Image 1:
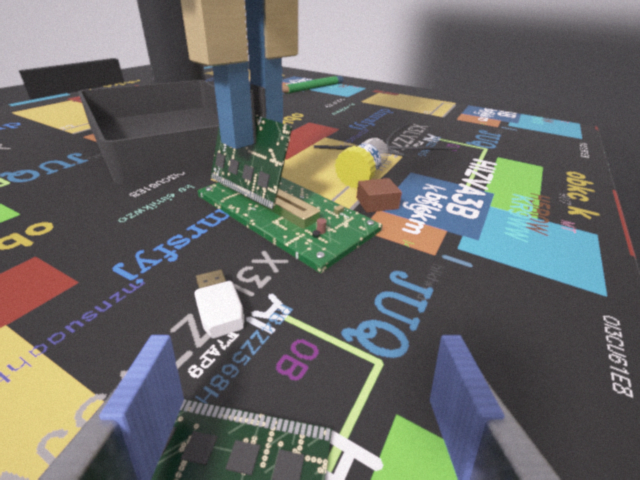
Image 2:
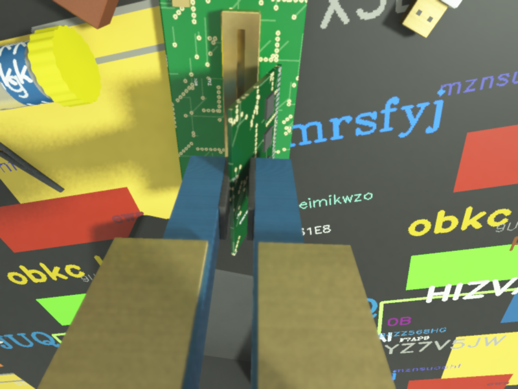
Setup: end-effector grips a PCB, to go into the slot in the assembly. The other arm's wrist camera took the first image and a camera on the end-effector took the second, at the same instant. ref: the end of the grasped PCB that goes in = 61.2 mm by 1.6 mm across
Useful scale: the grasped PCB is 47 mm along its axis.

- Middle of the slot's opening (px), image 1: (270,192)
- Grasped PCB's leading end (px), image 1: (240,192)
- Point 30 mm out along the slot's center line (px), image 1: (268,146)
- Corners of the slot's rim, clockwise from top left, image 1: (237,176), (241,175), (307,209), (303,211)
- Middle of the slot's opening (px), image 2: (240,110)
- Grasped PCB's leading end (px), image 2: (274,135)
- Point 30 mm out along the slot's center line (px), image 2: (236,143)
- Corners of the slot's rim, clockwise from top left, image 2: (236,29), (245,29), (243,172), (236,172)
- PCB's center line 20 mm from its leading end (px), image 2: (258,156)
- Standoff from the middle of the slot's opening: 1 mm
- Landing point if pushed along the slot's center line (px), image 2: (274,133)
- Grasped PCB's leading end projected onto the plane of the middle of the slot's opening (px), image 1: (240,194)
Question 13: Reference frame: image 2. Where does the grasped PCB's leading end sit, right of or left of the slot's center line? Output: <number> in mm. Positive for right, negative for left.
+15
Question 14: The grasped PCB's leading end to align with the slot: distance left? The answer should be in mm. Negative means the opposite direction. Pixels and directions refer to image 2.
+15
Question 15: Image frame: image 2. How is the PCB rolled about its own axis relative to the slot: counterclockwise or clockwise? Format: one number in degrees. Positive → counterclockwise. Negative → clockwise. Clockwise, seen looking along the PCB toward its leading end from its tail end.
0
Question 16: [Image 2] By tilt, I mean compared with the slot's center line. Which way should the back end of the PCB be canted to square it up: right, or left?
It should be canted right.
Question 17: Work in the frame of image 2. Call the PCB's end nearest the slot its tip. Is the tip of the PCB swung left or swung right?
It's swung right.
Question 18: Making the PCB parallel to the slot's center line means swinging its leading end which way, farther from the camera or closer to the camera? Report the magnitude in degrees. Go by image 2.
1 deg farther
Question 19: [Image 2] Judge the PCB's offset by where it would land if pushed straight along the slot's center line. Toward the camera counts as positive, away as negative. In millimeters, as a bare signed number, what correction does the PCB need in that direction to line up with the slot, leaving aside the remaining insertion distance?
11
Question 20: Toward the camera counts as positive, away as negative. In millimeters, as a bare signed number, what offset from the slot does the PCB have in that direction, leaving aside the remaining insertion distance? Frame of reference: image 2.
-11
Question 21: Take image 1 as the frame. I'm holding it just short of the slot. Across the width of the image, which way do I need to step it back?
To the right.
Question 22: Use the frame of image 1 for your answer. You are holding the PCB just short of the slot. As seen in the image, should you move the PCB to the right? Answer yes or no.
Yes
